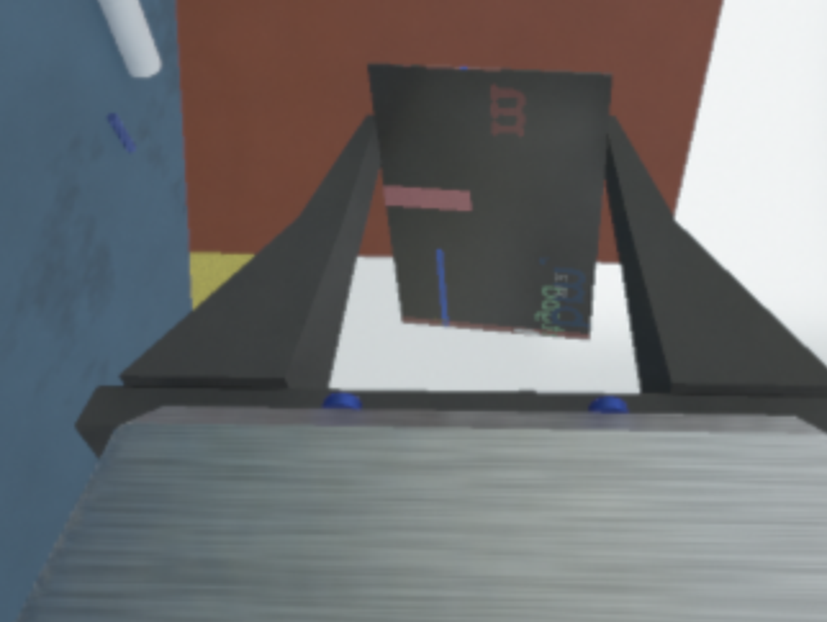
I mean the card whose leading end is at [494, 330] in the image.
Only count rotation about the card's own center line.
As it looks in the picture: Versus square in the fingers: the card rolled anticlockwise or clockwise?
clockwise
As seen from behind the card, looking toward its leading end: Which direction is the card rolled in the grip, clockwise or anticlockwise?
clockwise
